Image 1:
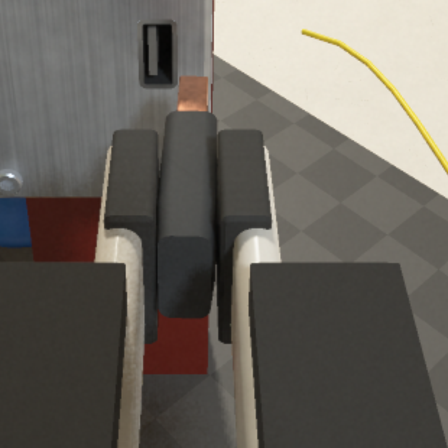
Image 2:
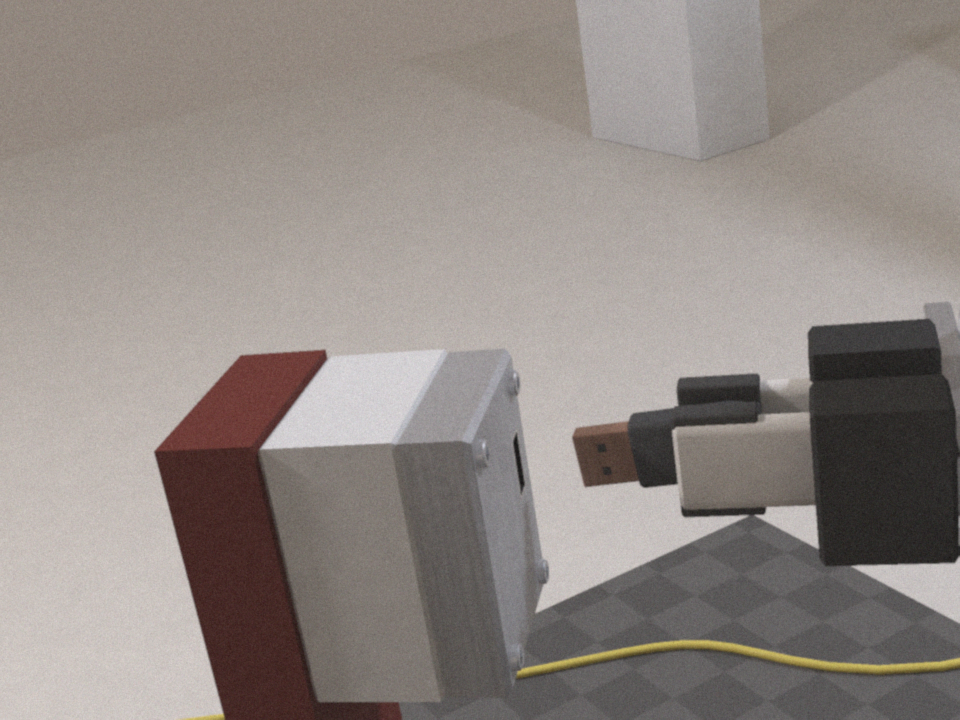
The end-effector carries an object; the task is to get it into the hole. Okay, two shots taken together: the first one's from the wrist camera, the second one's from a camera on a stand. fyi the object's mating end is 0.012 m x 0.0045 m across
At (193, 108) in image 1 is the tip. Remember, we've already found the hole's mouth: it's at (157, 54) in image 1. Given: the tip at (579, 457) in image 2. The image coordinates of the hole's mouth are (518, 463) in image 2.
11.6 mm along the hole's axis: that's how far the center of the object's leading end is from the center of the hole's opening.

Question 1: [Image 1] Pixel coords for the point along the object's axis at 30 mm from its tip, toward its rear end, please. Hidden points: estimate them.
(186, 233)

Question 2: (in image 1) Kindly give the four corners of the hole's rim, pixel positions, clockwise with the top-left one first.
(142, 23), (172, 23), (172, 84), (144, 84)

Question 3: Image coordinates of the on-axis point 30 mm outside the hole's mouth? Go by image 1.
(151, 176)

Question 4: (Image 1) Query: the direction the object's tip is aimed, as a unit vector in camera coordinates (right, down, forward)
[0.03, -0.44, 0.89]

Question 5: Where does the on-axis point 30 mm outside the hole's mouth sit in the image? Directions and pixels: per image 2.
(664, 457)

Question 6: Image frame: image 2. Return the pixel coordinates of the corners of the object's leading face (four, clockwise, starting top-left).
(575, 427), (587, 477), (584, 488), (571, 436)

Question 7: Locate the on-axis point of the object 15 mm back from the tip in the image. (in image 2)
(650, 449)

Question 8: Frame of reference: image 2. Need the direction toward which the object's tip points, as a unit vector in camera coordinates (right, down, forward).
[-0.94, 0.14, 0.31]

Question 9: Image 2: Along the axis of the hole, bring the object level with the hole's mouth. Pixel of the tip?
(525, 460)

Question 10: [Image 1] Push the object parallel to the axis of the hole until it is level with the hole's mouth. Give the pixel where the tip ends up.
(193, 65)

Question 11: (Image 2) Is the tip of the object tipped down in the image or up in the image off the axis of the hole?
Down

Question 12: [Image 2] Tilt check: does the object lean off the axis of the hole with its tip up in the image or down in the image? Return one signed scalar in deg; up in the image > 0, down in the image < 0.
-4

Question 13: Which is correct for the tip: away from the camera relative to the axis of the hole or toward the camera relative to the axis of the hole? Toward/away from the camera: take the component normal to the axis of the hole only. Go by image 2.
Away

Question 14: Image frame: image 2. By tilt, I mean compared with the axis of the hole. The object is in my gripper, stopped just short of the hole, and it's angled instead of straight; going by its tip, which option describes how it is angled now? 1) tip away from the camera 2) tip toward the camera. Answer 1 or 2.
1

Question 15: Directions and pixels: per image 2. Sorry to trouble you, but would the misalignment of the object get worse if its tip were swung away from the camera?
Yes

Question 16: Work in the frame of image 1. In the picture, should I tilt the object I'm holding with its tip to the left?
Yes

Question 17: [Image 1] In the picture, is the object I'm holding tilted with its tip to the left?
No
